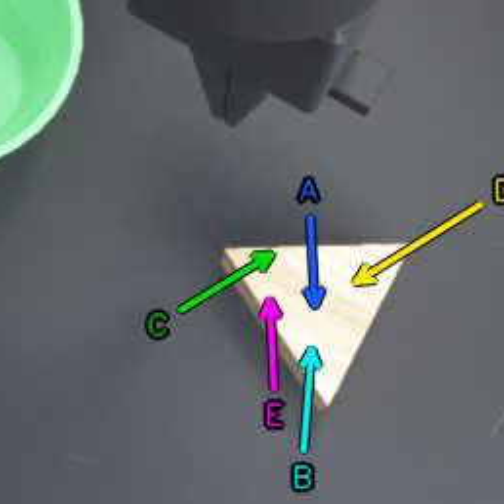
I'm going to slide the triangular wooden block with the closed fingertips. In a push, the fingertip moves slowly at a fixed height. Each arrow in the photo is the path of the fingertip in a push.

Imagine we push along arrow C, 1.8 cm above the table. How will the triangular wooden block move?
It slides, and turns clockwise by about 30° (seen from above).
